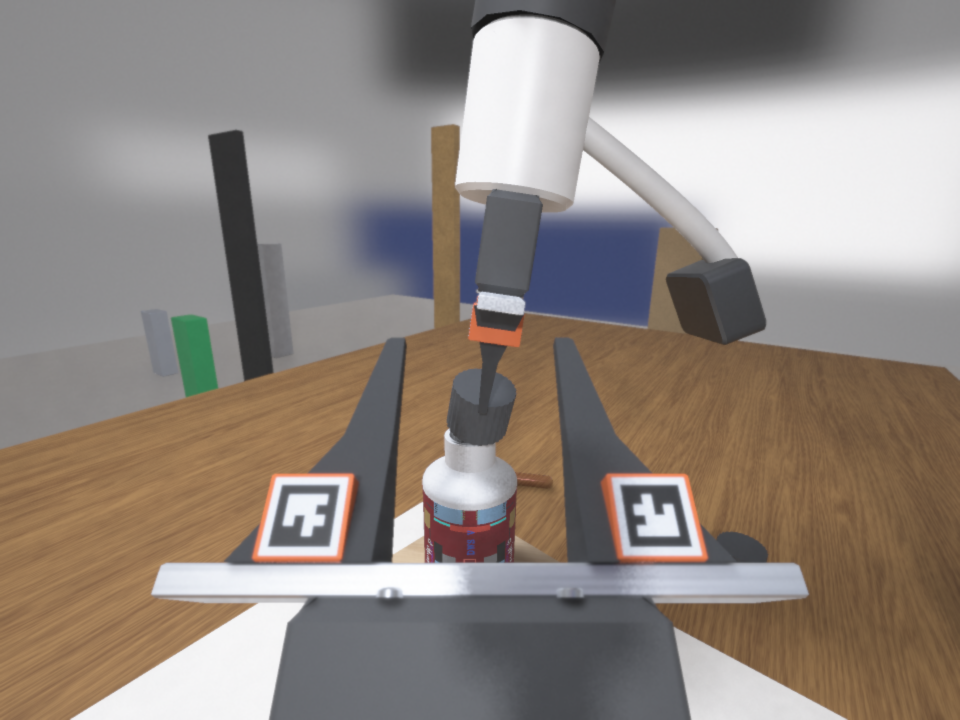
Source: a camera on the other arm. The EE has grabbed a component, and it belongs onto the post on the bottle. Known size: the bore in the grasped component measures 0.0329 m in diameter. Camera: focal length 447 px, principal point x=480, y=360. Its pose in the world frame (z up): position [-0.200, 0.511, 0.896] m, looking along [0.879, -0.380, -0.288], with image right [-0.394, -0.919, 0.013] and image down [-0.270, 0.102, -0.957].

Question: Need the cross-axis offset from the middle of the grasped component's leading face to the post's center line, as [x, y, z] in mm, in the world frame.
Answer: [4.0, 2.6, 0.0]

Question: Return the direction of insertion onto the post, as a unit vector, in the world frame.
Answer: [0.00, 0.00, -1.00]

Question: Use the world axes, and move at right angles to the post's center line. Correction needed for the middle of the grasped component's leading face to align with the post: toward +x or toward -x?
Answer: +x

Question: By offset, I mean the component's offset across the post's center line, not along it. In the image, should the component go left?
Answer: Yes

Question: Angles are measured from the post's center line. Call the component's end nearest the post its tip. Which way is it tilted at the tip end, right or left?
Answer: left

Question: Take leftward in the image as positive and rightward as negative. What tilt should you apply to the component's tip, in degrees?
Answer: -9°

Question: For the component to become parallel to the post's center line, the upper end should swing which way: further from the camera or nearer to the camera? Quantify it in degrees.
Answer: Further, 16°

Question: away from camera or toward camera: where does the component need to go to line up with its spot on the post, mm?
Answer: away from camera, 3 mm

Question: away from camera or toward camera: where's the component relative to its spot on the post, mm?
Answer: toward camera, 3 mm
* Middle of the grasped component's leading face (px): x=476, y=424
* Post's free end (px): x=470, y=433
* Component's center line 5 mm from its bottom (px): x=478, y=417
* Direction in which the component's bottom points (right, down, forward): [-0.17, 0.83, 0.53]
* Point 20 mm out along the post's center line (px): x=470, y=403
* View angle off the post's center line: 64°
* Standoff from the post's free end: 8 mm
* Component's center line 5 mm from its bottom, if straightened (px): x=476, y=416
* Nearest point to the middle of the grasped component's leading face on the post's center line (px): x=470, y=422
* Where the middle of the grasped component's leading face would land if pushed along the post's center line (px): x=476, y=435
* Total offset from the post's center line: 5 mm
